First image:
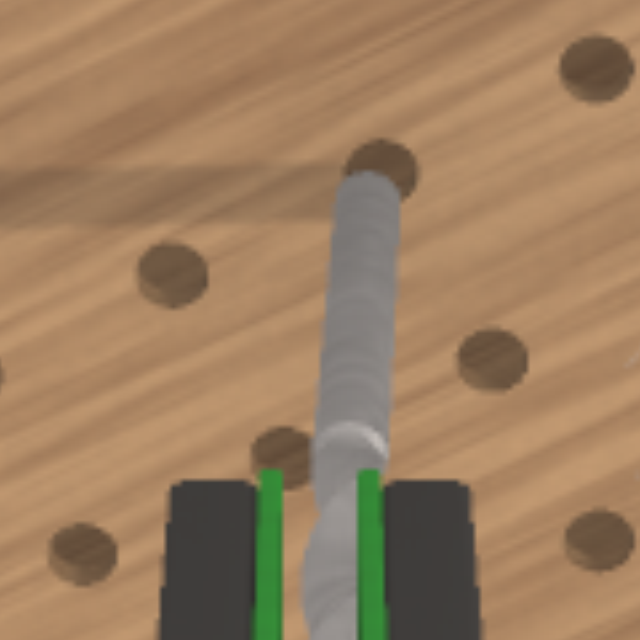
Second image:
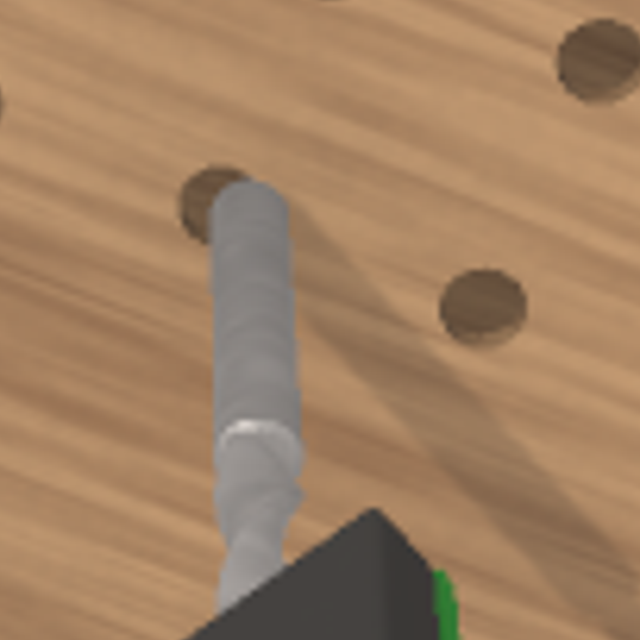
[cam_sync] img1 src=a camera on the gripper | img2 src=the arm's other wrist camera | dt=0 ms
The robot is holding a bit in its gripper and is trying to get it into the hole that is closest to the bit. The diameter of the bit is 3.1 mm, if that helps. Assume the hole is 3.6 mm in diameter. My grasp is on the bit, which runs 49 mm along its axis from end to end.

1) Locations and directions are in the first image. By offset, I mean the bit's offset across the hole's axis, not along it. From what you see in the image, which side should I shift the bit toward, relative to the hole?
The right
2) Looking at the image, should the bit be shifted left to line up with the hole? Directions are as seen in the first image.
No
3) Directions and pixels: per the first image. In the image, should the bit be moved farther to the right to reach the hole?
Yes
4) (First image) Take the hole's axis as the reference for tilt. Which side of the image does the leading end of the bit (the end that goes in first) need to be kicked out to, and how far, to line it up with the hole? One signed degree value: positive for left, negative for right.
3°
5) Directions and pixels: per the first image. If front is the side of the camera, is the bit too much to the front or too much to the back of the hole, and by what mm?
Too much to the back, 1 mm.
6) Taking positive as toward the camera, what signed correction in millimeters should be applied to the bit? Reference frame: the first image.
+1 mm
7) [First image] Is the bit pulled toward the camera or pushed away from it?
pushed
